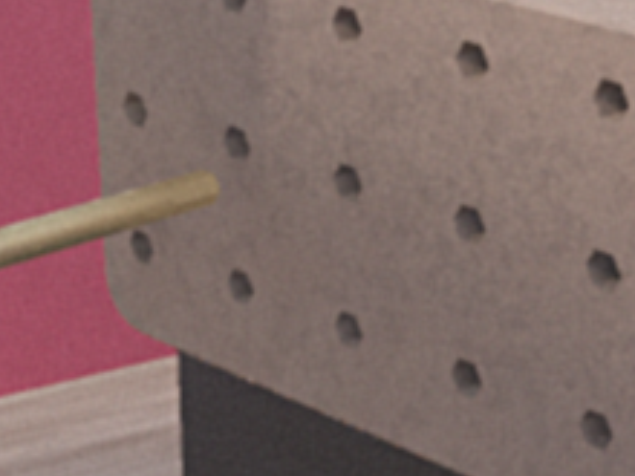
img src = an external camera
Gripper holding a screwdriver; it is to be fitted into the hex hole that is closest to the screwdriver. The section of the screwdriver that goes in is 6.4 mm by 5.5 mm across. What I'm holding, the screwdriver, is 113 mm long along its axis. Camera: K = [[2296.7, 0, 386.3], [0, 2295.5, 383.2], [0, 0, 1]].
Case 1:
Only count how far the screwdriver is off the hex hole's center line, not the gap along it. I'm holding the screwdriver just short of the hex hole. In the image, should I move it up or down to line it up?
up
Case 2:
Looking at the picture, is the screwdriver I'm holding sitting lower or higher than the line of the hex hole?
lower
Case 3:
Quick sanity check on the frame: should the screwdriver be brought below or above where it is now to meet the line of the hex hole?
Above
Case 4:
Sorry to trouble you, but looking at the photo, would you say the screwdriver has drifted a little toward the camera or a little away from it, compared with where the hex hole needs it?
away
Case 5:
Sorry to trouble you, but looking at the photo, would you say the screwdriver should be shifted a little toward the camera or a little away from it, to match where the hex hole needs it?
toward
